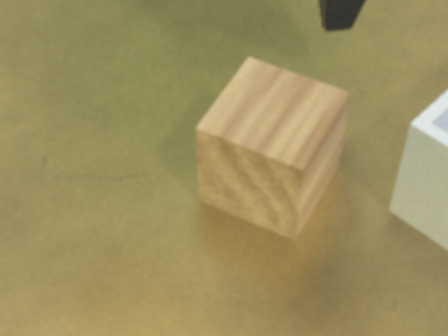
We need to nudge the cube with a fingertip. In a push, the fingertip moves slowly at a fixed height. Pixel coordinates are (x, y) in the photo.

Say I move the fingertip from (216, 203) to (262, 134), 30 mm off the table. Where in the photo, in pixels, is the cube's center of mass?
(271, 148)

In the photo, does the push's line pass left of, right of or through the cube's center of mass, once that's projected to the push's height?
Through it

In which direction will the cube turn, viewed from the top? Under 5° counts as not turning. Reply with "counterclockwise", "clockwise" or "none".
none
